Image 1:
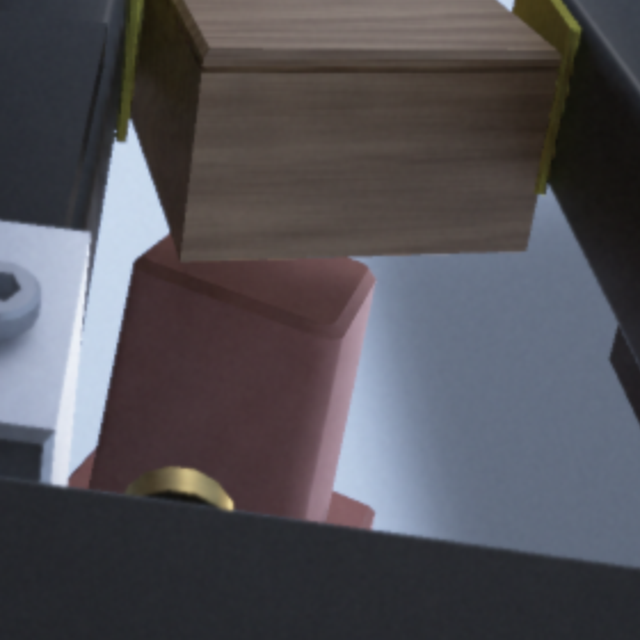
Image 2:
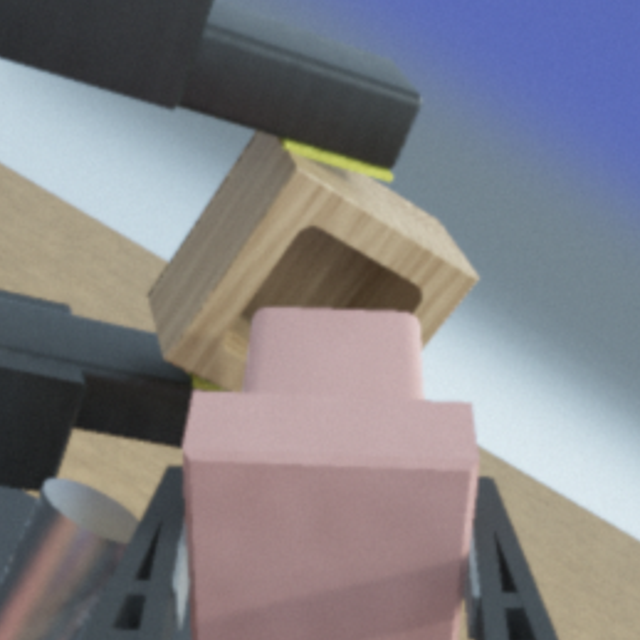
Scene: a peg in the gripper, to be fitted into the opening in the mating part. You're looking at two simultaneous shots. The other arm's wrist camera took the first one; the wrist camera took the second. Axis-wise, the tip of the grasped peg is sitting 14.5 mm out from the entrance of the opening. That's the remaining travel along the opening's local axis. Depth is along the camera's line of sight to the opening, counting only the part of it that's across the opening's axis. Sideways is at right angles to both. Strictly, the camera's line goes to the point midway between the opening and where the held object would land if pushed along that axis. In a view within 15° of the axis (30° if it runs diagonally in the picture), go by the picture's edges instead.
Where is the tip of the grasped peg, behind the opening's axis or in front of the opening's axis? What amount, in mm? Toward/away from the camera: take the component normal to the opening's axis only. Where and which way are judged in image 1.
1.1 mm in front

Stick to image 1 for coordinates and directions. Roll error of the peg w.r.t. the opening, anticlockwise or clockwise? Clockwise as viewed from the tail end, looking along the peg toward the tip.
anticlockwise

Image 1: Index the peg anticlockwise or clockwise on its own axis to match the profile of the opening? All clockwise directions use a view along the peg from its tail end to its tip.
clockwise

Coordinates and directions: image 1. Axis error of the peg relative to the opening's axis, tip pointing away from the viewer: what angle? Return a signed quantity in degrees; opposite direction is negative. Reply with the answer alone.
14.5

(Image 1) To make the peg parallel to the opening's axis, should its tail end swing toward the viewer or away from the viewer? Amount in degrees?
14.5° away

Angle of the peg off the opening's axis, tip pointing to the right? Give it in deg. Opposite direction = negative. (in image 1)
3.5

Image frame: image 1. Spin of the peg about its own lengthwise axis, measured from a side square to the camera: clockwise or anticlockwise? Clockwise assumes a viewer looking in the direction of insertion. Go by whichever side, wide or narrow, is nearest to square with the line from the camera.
anticlockwise

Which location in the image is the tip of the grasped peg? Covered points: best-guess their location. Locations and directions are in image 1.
(260, 261)

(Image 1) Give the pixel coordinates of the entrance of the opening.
(299, 160)

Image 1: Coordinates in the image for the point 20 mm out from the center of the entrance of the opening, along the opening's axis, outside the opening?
(280, 297)

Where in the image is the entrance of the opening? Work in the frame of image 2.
(324, 319)

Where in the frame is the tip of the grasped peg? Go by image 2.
(334, 378)

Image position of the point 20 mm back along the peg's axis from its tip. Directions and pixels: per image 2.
(331, 448)

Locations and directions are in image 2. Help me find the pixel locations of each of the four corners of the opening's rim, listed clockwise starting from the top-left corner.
(306, 219), (429, 292), (340, 409), (217, 347)

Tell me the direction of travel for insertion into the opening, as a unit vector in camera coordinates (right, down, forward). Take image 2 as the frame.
[-0.25, -0.58, 0.78]

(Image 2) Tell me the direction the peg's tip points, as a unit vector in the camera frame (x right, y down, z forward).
[0.01, -0.60, 0.80]

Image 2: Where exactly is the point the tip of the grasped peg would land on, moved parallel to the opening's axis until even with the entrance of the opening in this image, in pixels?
(313, 334)

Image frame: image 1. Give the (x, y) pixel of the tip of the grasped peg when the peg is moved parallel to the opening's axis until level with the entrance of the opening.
(274, 160)
